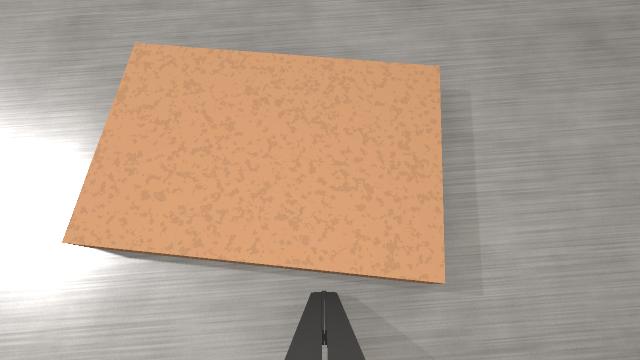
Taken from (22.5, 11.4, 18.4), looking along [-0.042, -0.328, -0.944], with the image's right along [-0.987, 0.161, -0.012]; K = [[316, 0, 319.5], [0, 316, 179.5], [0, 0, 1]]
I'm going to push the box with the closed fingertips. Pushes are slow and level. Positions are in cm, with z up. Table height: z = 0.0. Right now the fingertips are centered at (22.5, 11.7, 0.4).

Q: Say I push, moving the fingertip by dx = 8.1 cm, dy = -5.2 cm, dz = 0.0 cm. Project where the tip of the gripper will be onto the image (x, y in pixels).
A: (170, 227)

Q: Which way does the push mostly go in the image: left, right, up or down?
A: left

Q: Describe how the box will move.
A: It slides, and turns clockwise by about 10° (seen from above).
